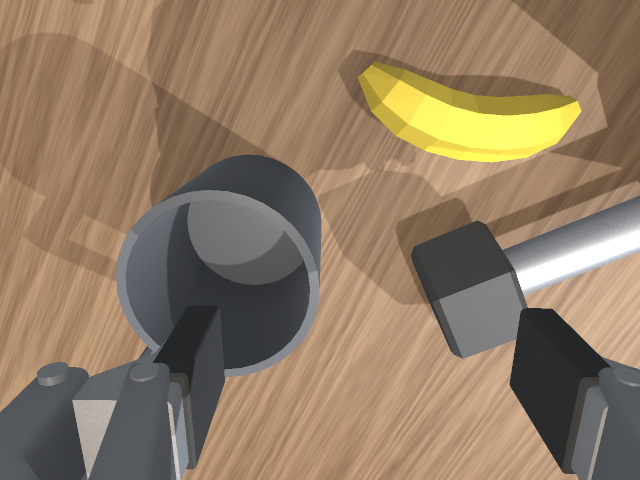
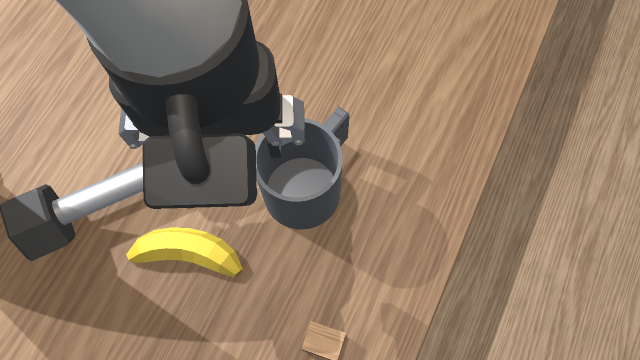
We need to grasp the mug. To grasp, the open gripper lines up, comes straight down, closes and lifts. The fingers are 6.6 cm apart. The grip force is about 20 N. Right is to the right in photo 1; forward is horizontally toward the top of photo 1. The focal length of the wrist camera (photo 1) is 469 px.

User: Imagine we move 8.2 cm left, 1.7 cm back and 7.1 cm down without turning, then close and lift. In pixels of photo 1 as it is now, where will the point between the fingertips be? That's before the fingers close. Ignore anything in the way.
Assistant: [137, 286]

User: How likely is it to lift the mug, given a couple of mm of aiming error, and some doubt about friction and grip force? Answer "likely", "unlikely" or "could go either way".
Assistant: likely
